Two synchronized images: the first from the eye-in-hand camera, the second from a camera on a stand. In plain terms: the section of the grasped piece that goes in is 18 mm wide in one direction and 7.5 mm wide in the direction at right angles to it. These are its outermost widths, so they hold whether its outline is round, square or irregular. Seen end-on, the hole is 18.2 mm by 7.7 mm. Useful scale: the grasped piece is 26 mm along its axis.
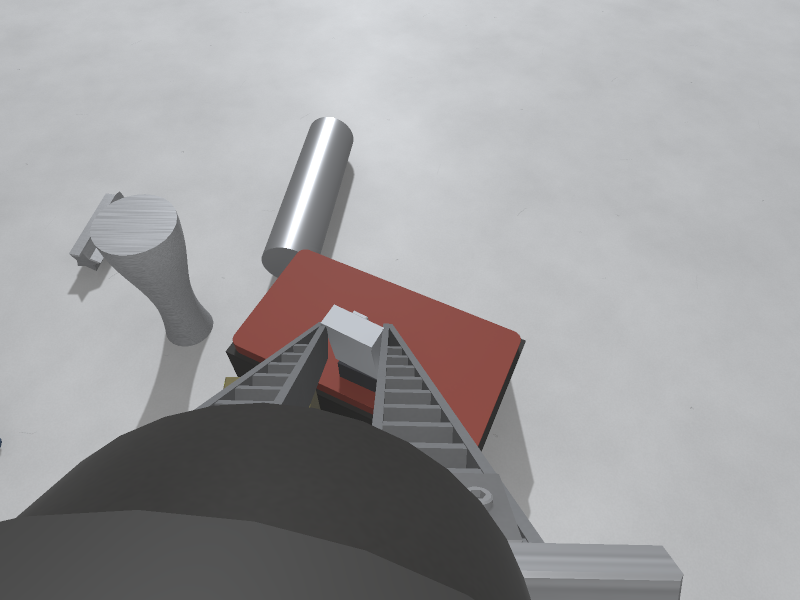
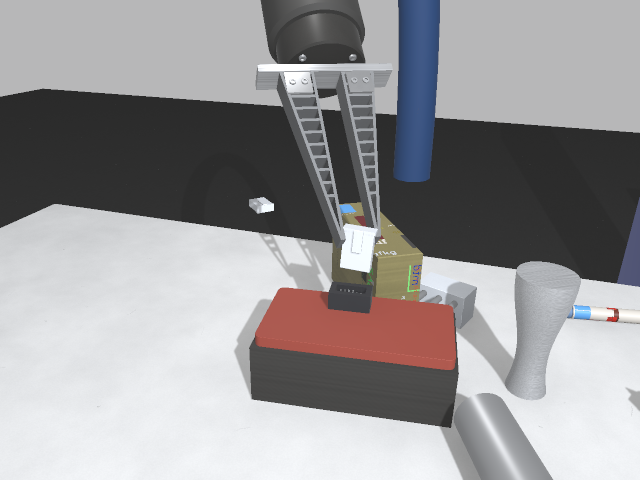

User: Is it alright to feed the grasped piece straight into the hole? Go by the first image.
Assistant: Not yet. Tilt the grasped piece's tail end 5.1° to the right, pivoting on its lower end. Twist it 4.4° anticlockwise, as seen from its tail end. Move the grasped piece 5.0 mm to the right and 5.8 mm further from the camera. Then guide it straight in.
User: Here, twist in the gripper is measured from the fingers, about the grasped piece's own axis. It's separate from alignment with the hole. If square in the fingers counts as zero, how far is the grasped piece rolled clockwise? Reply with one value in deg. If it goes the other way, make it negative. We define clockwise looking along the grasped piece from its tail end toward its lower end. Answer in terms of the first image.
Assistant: 28.9
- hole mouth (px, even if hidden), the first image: [375, 360]
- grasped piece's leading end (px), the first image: [362, 361]
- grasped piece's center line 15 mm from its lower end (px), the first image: [356, 341]
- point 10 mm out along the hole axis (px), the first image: [374, 347]
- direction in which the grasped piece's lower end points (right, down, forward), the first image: [0.07, 0.55, 0.84]
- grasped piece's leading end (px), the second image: [355, 268]
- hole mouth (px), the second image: [350, 289]
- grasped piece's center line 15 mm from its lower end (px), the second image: [358, 245]
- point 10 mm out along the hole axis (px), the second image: [351, 274]
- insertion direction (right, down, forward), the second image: [-0.01, 0.91, 0.40]
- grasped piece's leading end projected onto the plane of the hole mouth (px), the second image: [354, 283]
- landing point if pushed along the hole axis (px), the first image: [362, 374]
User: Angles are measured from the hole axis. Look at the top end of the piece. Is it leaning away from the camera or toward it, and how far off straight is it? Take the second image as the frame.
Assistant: Away from the camera, 3.7 degrees
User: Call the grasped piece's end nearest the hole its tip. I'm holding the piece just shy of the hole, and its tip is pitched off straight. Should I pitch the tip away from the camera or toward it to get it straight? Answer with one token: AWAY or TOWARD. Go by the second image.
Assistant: AWAY
